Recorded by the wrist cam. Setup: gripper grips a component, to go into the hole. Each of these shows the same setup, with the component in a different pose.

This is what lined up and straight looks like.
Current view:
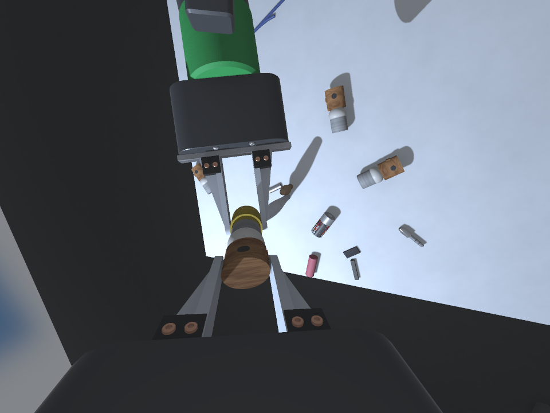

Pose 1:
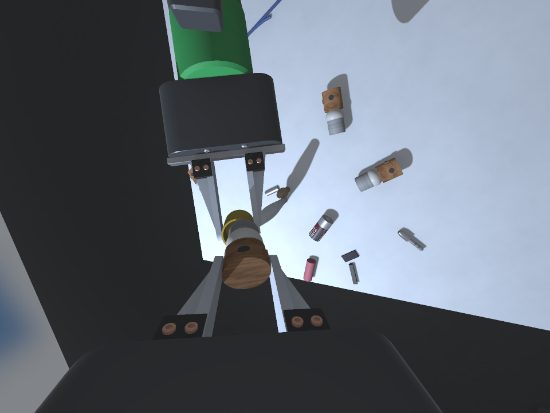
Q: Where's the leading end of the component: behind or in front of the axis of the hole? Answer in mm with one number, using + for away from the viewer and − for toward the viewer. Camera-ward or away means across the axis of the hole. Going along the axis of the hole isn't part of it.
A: -2.5
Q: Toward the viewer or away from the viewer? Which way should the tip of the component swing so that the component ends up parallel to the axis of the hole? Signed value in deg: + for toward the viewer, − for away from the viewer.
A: 0

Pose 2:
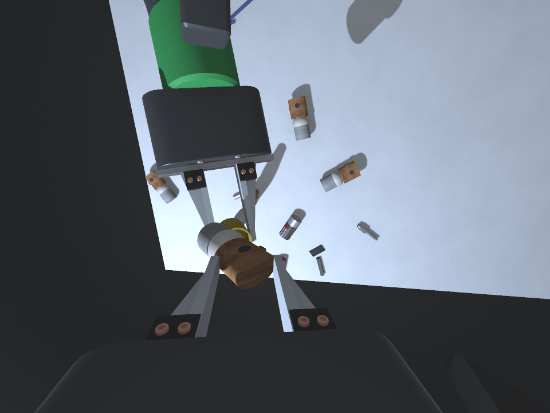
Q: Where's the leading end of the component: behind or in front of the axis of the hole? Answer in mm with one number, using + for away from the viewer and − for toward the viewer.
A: -17.2
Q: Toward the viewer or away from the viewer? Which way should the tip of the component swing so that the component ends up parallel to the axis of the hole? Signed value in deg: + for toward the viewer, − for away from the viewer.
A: -5

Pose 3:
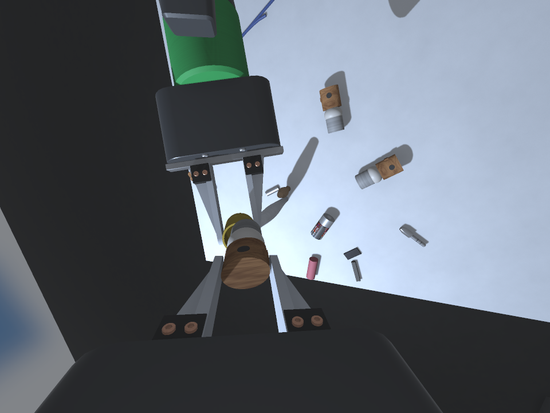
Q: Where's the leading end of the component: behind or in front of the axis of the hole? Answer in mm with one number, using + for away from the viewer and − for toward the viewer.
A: -6.2
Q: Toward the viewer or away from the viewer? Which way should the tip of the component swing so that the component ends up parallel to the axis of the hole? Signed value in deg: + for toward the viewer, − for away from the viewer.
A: 0

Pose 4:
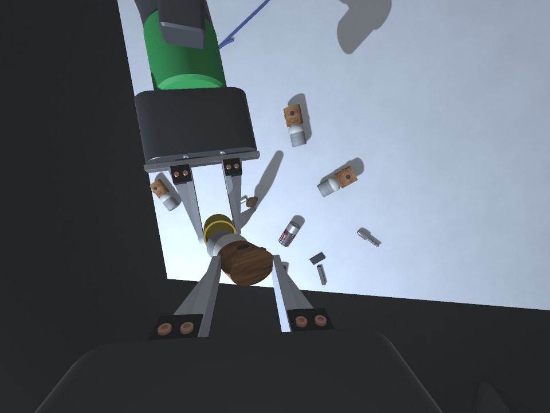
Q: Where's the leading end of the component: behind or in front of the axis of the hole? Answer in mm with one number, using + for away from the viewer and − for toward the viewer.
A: +3.7
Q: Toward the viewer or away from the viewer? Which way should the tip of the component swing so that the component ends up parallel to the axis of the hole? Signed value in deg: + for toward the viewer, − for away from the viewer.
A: +4

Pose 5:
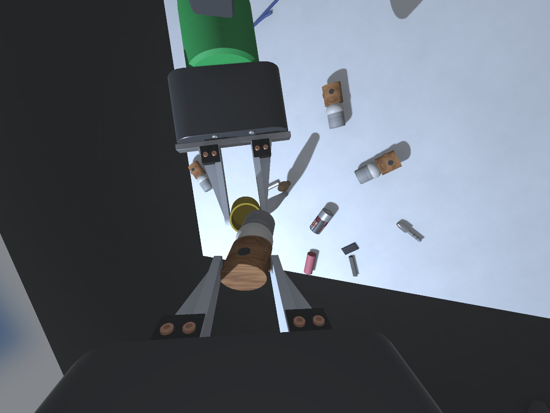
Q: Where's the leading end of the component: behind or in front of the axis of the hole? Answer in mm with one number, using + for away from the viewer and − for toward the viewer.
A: +2.0
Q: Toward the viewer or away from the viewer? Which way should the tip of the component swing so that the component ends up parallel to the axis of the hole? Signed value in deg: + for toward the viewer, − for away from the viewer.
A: -10

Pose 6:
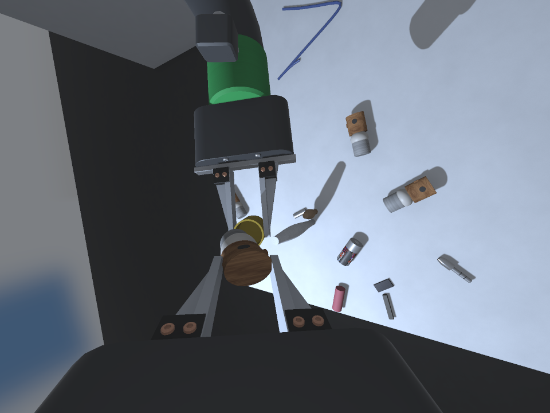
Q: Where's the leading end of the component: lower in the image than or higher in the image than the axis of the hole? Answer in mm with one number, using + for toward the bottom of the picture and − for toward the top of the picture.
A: +4.7
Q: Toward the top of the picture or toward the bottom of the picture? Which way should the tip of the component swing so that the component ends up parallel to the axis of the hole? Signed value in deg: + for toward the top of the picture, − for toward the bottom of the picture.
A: +1

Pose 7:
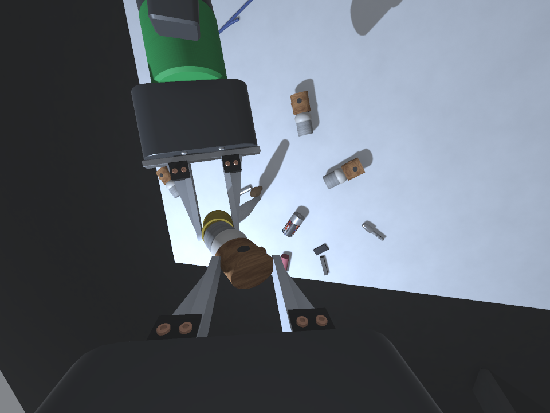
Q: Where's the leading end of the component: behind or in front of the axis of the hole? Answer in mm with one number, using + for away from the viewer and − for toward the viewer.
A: -4.5
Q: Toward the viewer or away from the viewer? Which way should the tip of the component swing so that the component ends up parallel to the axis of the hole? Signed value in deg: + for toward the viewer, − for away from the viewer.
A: 0
